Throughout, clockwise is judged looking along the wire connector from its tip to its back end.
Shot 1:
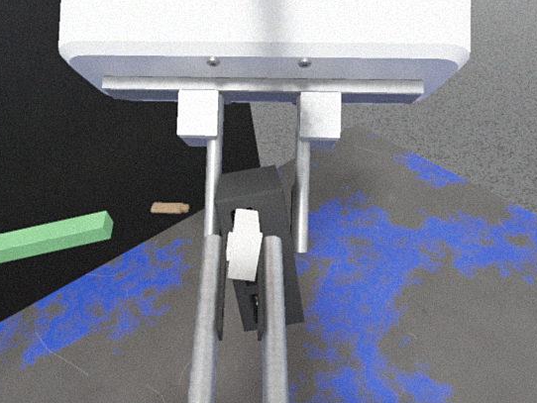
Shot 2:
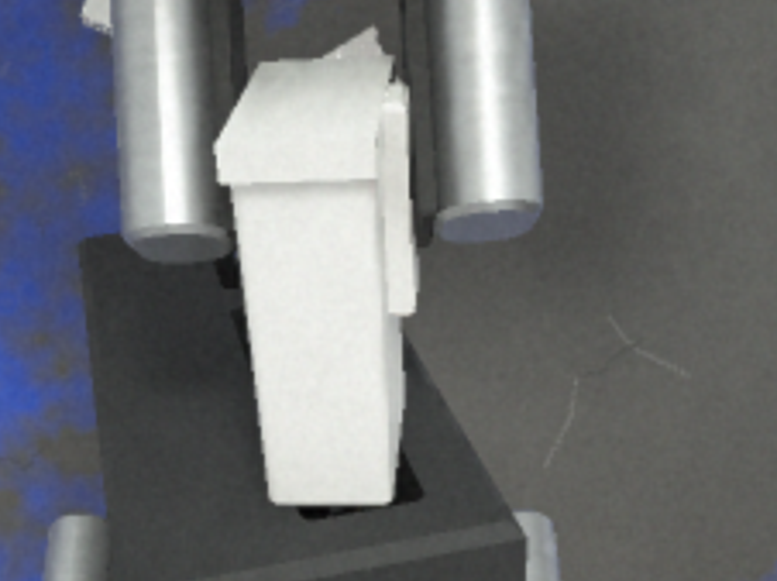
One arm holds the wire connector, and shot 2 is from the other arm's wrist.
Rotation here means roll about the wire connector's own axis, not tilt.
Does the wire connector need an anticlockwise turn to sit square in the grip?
No
